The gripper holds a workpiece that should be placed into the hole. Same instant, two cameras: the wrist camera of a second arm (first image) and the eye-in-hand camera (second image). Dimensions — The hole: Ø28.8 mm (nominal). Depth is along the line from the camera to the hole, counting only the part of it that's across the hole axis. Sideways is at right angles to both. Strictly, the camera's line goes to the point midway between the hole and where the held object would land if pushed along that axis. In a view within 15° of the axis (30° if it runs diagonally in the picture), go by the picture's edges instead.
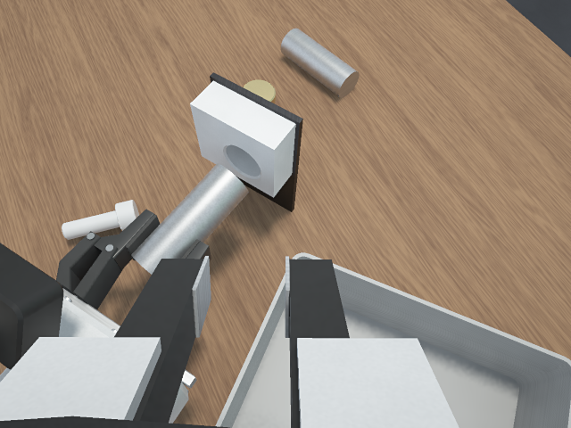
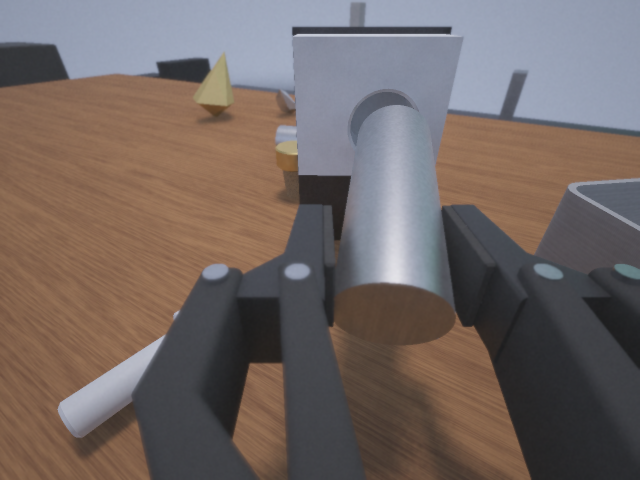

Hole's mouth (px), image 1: [242, 162]
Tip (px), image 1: [232, 178]
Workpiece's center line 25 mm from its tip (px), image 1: [207, 206]
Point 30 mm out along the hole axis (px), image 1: [215, 193]
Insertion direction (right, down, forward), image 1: [0.54, -0.73, 0.42]
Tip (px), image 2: [393, 140]
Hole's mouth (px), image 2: [383, 128]
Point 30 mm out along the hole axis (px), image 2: [395, 152]
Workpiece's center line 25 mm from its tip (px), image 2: [392, 177]
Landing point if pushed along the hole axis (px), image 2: [388, 130]
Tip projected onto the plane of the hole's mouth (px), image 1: [244, 164]
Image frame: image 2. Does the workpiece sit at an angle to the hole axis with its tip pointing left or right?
Right
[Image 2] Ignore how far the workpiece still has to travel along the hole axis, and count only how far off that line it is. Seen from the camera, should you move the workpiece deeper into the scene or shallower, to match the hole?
Shallower
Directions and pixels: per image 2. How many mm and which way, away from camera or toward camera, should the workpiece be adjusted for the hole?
1.7 mm toward the camera.
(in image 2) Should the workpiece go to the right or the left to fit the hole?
It should go to the left.
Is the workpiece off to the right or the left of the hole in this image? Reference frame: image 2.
The right
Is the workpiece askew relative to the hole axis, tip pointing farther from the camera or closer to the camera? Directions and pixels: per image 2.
Closer
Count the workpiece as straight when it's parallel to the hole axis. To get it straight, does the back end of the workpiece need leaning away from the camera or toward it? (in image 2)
Toward the camera
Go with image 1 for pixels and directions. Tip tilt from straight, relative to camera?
14.6° toward the camera.
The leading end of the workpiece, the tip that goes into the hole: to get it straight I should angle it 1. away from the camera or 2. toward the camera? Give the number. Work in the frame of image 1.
1
